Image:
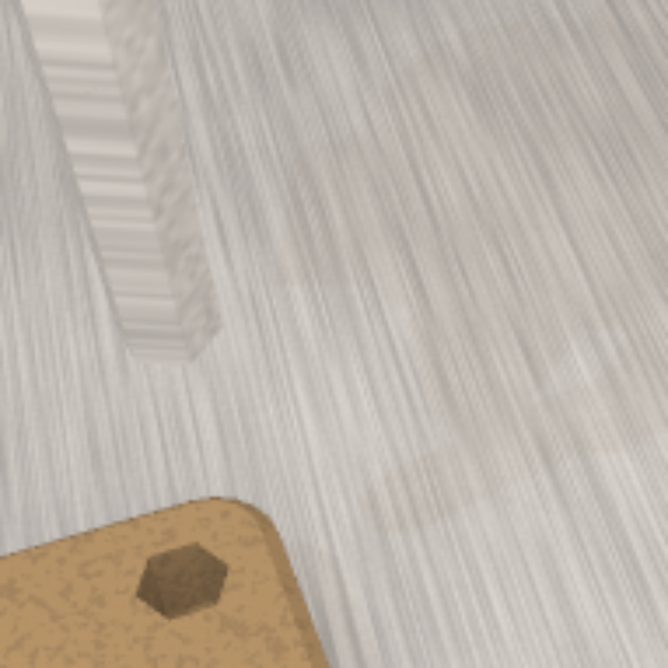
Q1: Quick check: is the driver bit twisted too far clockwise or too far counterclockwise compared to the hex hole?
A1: clockwise
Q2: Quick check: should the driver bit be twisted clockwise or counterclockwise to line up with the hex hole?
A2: counterclockwise
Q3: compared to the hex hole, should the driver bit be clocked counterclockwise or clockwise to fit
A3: counterclockwise
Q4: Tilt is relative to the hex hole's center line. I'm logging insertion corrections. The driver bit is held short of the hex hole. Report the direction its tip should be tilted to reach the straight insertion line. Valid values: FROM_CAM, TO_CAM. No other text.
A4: TO_CAM
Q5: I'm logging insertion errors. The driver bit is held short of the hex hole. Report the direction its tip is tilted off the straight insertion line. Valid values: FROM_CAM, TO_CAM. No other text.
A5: FROM_CAM
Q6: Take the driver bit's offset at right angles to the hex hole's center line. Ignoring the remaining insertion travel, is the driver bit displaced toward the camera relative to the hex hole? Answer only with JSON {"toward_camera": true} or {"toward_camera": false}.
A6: {"toward_camera": false}
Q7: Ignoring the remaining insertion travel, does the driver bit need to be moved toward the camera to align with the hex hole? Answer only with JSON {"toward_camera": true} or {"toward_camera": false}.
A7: {"toward_camera": true}
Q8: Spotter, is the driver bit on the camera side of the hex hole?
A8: No
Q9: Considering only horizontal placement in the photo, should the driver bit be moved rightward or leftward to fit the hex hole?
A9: It should be moved leftward.
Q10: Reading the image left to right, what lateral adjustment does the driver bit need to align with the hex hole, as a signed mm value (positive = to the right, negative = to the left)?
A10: -4 mm
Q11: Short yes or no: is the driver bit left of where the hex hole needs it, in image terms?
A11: No
